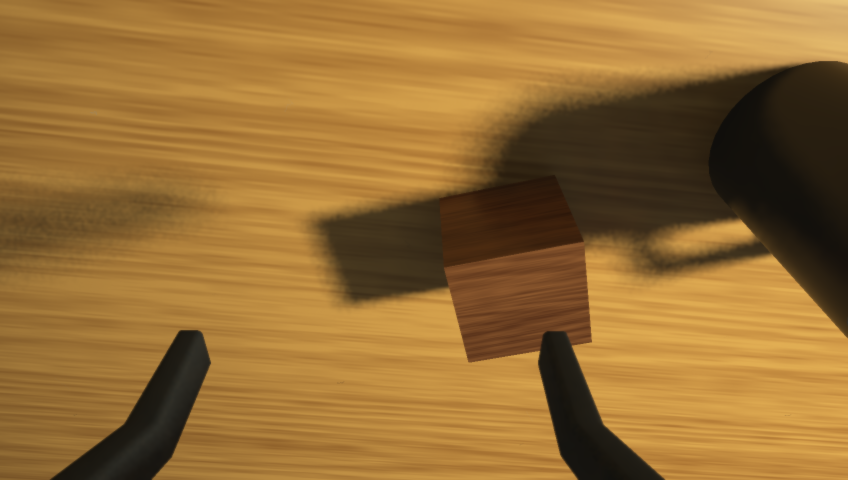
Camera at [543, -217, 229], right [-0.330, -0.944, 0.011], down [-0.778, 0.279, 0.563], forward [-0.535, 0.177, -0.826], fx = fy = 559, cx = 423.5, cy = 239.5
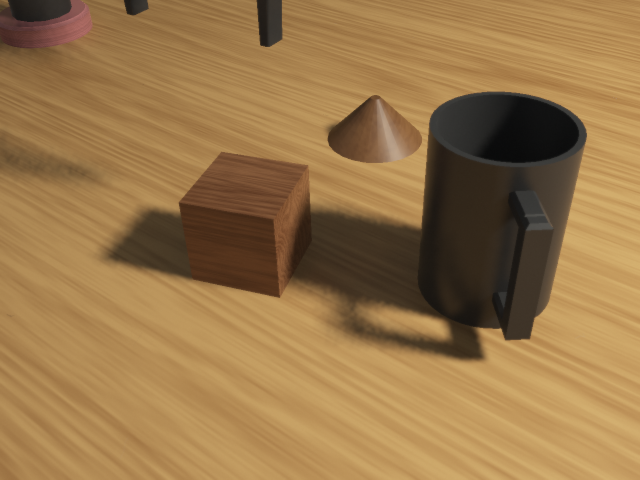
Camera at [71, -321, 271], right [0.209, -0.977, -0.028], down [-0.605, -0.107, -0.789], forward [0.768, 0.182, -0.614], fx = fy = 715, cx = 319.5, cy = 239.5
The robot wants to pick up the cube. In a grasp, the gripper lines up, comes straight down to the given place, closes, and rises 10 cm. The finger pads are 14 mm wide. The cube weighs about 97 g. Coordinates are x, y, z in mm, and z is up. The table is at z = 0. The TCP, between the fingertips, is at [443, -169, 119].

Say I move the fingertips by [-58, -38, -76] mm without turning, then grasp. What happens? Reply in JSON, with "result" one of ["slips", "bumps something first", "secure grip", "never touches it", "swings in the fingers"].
{"result": "secure grip"}

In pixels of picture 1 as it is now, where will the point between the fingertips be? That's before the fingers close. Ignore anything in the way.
[518, 289]
